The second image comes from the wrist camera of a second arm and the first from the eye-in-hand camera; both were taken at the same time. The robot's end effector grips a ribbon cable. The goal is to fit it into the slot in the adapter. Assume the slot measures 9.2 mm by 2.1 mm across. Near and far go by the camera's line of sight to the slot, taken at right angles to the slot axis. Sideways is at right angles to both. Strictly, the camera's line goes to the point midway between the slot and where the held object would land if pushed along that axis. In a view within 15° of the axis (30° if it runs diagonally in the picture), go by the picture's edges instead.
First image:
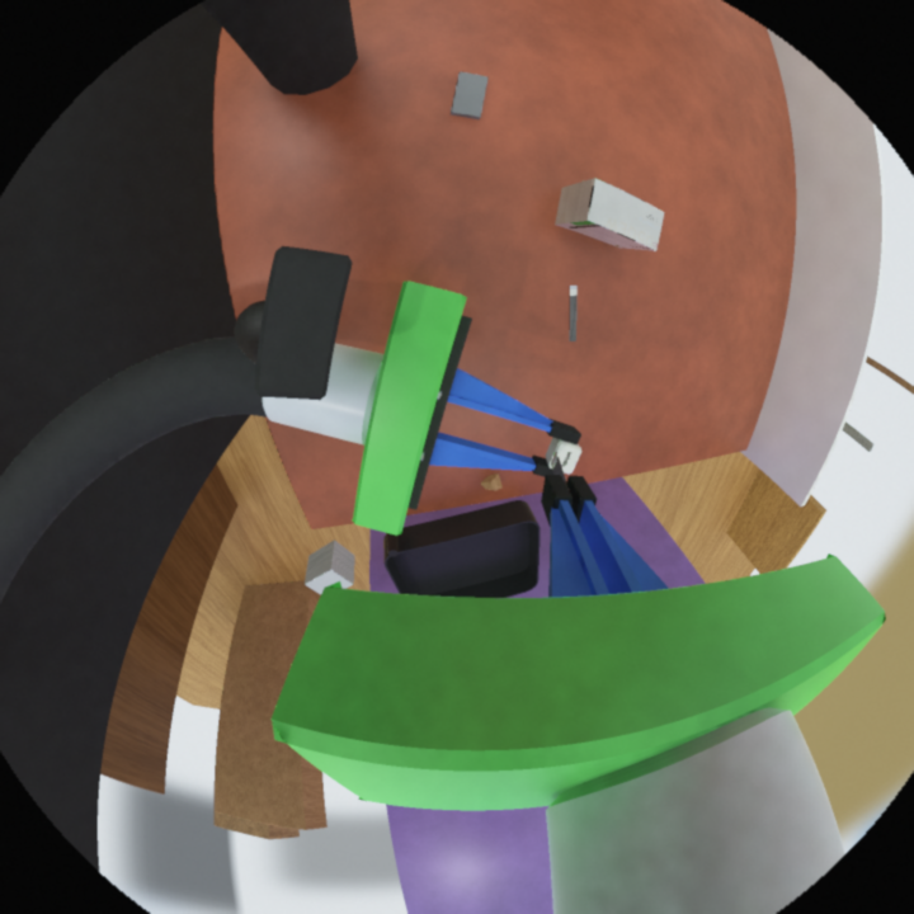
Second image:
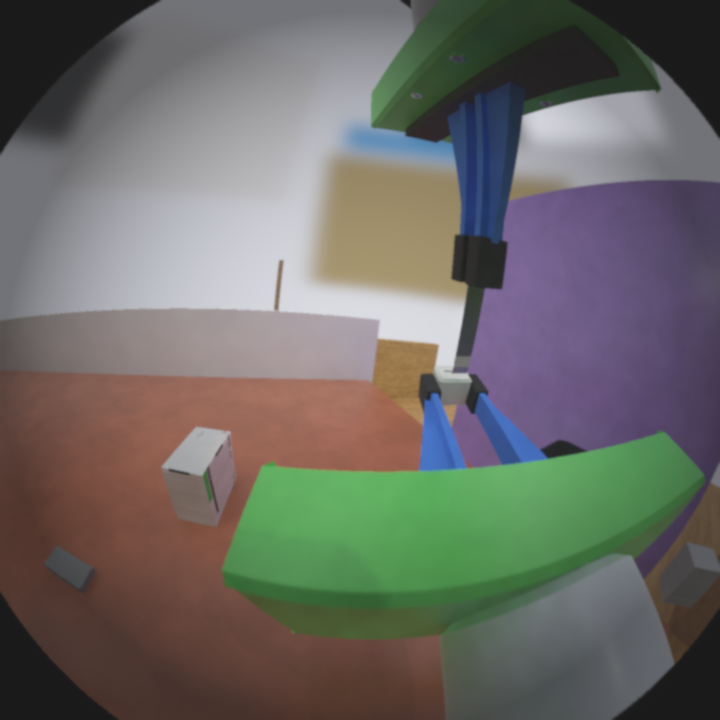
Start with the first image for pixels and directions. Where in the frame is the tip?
(554, 457)
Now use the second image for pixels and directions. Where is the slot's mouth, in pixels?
(452, 371)
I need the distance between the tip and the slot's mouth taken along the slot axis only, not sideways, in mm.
4.6 mm
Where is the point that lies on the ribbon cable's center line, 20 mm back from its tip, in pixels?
(467, 337)
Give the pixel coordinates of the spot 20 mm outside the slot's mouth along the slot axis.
(459, 336)
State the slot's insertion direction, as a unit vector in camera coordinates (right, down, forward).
[0.00, 0.85, 0.53]
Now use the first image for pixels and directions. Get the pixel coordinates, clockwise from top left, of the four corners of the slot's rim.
(568, 451), (571, 453), (565, 466), (562, 465)
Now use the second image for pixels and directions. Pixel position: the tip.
(459, 373)
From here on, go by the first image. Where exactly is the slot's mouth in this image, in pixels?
(566, 459)
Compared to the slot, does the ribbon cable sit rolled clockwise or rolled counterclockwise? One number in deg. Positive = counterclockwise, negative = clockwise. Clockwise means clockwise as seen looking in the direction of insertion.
1
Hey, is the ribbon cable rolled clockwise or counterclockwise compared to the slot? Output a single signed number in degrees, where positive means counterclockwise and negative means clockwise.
1
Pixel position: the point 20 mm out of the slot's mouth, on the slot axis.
(574, 473)
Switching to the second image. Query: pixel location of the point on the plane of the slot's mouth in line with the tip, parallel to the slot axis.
(457, 381)
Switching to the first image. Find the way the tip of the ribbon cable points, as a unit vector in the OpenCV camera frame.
[0.16, -0.37, 0.91]
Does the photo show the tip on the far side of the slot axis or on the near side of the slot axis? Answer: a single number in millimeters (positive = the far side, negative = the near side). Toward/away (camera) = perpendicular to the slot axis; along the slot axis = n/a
-6.7
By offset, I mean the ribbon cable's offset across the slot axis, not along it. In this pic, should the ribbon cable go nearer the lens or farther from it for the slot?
Farther
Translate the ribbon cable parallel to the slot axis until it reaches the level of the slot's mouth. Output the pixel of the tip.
(552, 454)
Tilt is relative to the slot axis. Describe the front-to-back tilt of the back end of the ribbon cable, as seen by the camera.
Leaning toward the camera
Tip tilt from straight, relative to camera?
5° away from the camera.
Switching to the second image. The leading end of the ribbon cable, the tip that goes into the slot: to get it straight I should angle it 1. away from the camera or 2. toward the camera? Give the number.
2
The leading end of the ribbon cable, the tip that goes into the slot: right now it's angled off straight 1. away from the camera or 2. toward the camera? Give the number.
1
